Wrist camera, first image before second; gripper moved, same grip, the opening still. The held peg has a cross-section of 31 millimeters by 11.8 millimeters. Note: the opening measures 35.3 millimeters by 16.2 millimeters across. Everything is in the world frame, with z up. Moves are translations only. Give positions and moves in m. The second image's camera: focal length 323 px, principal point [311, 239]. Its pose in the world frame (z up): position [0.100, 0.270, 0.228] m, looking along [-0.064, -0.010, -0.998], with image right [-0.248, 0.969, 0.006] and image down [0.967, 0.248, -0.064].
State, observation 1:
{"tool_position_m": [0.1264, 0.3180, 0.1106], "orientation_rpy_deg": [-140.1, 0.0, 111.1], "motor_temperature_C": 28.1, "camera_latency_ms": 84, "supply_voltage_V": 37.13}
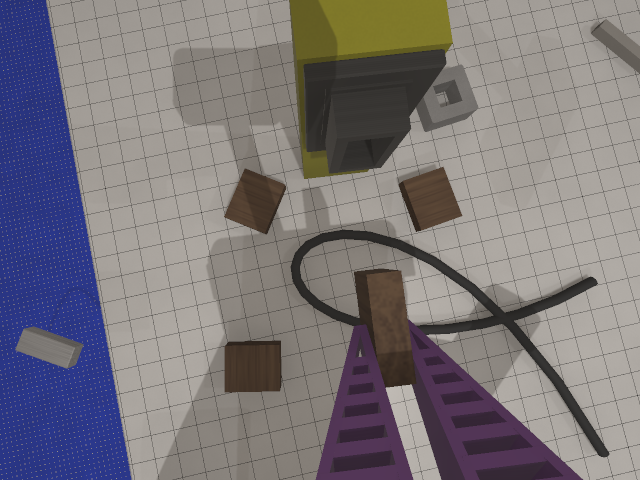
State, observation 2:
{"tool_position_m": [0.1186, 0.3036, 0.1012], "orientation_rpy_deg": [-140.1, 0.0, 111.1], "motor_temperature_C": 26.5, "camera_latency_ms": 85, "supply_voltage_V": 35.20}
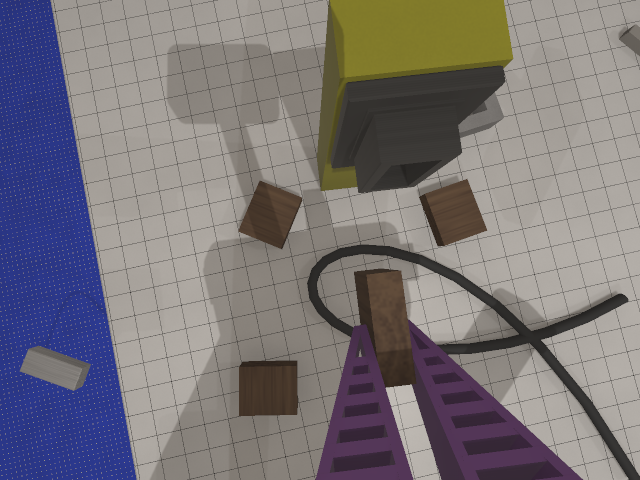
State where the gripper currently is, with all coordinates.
[0.1186, 0.3036, 0.1012]

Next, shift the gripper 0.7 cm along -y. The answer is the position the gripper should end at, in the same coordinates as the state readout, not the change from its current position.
[0.1186, 0.2966, 0.1012]
